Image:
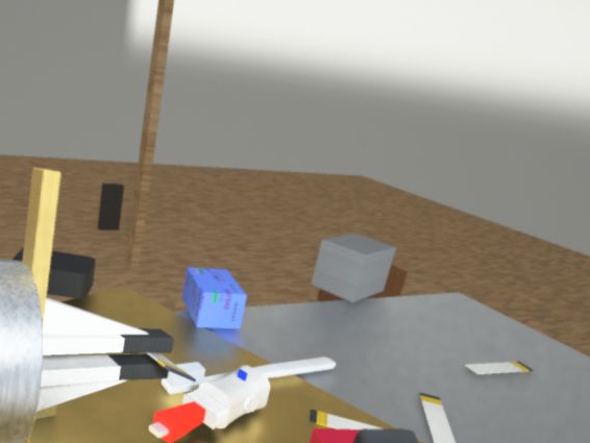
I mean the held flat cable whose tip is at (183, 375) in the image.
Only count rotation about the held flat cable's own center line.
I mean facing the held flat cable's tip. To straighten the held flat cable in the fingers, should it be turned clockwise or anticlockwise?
Anticlockwise
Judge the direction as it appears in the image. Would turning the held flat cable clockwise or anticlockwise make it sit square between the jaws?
Anticlockwise
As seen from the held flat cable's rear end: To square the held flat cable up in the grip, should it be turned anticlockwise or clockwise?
Clockwise
